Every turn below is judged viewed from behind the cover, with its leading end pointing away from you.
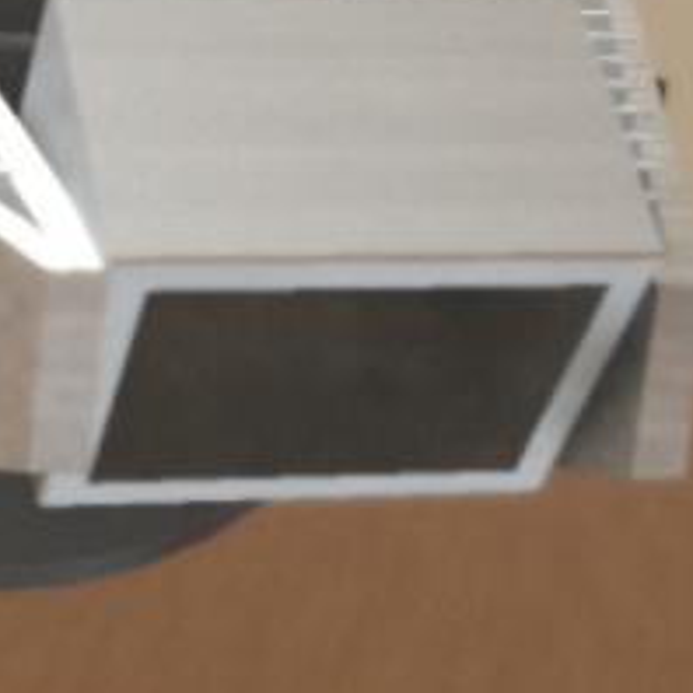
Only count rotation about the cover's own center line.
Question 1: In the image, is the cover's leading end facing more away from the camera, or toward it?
Toward

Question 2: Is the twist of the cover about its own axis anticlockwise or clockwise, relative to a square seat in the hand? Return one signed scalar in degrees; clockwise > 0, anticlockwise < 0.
4.8

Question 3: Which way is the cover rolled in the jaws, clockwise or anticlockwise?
Clockwise
